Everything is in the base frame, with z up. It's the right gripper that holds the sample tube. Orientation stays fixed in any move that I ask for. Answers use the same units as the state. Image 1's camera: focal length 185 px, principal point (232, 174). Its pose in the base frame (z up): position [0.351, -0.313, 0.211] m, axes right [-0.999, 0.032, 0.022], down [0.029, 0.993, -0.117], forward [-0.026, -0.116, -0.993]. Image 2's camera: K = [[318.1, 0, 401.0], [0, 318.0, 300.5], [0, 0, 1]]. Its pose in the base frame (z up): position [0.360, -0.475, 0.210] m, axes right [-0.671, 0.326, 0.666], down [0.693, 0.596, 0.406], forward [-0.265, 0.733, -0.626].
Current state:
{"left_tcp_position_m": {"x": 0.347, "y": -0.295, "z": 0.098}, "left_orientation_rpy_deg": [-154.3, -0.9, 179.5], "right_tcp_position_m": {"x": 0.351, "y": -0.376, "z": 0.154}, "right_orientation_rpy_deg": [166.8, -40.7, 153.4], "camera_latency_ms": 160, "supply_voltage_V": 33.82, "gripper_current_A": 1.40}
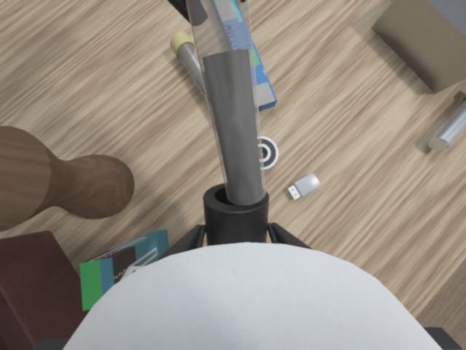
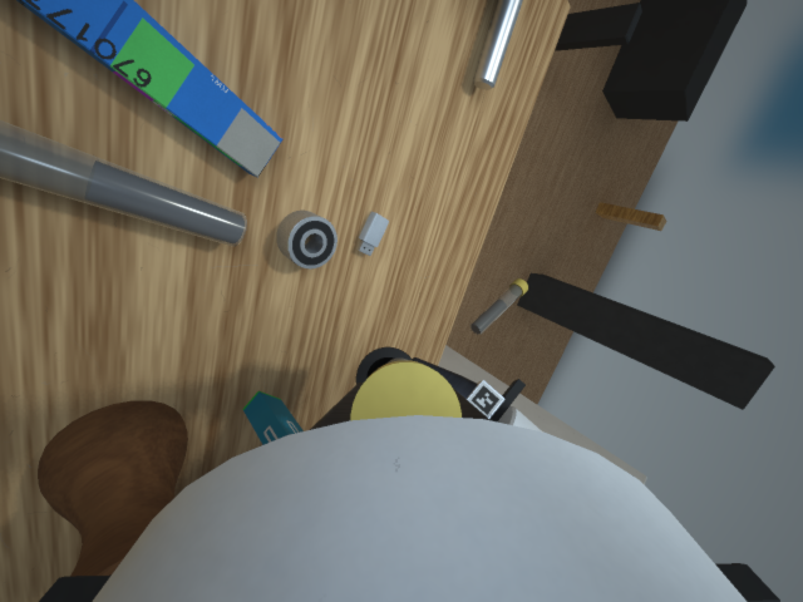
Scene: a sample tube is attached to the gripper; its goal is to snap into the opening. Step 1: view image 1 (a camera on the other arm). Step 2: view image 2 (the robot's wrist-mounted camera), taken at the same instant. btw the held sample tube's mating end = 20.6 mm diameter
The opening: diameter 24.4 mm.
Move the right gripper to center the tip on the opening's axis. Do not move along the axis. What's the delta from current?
{"x": 0.005, "y": -0.002, "z": -0.004}
